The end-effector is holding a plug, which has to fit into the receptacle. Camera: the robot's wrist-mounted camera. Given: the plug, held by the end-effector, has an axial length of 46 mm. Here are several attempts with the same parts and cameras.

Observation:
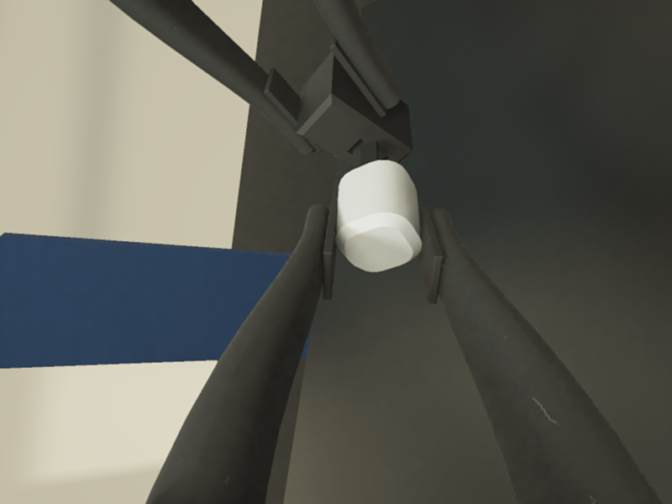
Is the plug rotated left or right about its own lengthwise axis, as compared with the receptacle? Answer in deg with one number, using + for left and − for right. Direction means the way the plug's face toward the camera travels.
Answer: -22
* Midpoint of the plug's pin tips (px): (377, 156)

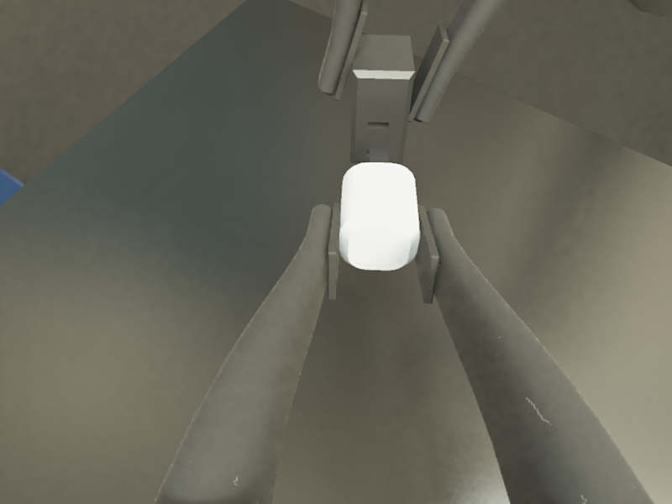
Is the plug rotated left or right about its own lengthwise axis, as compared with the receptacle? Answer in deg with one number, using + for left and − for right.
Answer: 0
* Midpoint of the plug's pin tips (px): (377, 156)

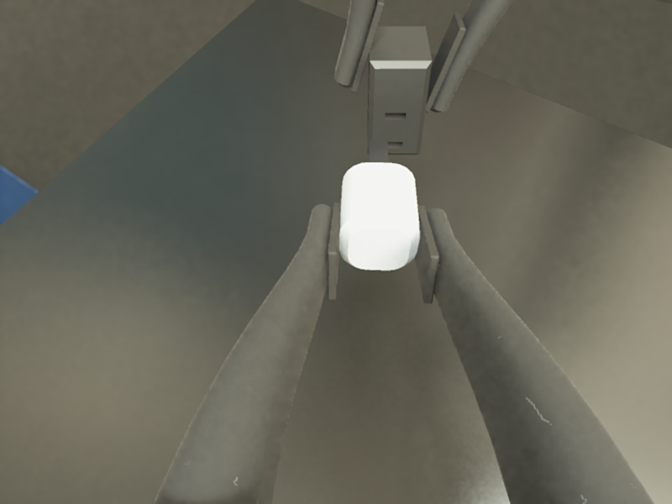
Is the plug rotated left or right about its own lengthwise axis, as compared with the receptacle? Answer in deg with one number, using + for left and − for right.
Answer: -2
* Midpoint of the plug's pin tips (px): (377, 156)

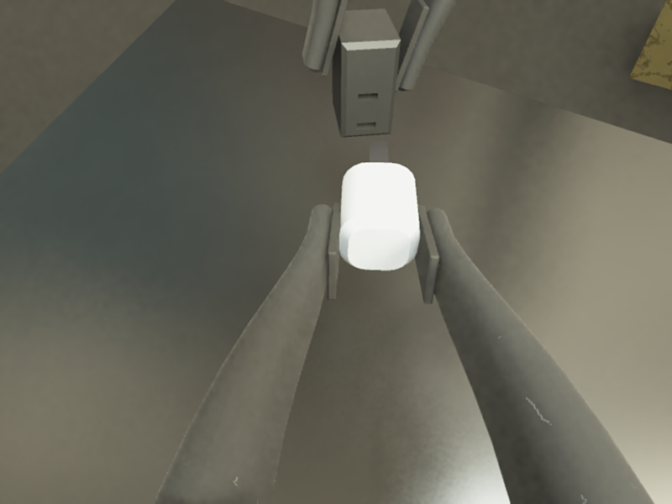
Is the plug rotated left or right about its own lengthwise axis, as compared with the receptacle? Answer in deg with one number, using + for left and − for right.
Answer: 0
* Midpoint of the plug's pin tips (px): (377, 156)

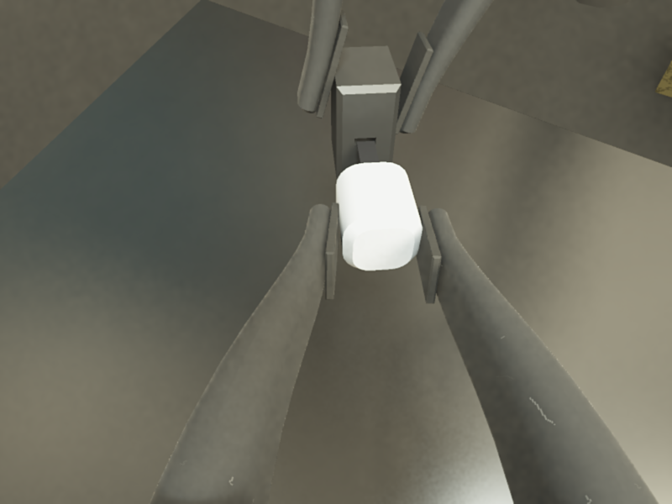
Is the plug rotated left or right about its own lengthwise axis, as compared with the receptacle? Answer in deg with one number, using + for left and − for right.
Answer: 0
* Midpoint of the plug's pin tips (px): (364, 157)

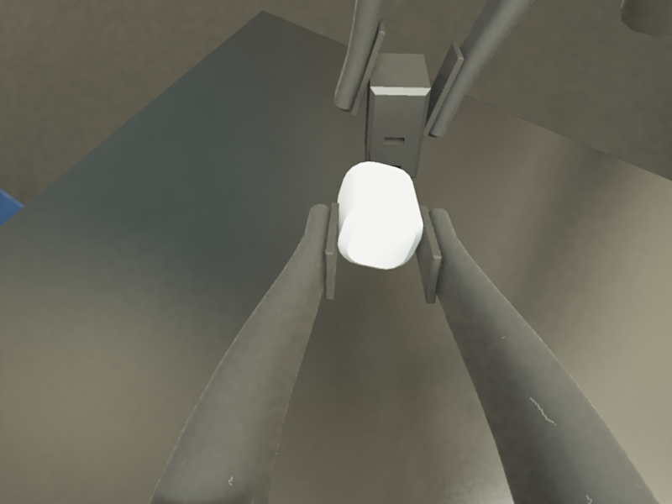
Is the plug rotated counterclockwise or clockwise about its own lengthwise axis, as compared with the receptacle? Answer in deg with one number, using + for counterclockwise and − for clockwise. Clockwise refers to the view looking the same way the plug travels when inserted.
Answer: -15
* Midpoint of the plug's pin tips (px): (371, 168)

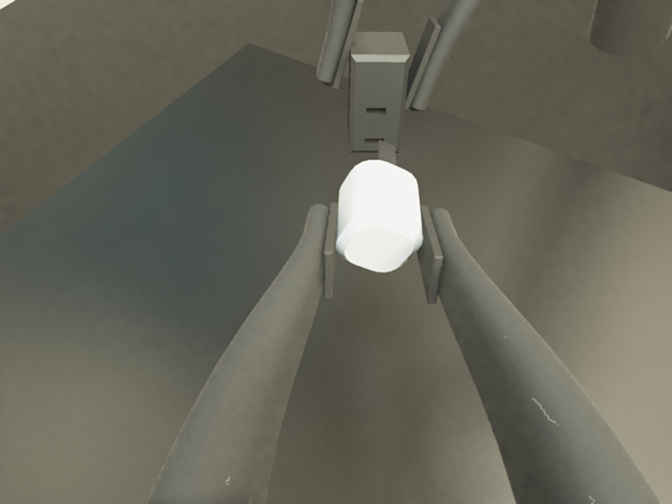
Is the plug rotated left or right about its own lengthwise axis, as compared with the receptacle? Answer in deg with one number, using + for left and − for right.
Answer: -26
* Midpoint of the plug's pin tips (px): (377, 156)

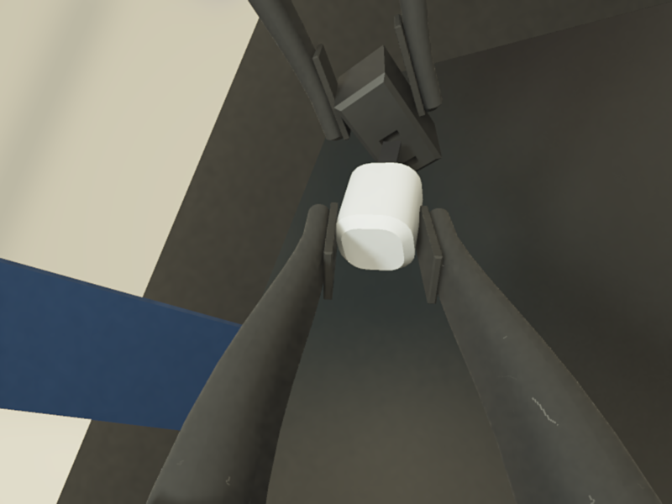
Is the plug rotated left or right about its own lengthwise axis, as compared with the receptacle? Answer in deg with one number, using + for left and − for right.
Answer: -26
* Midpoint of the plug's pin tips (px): (394, 157)
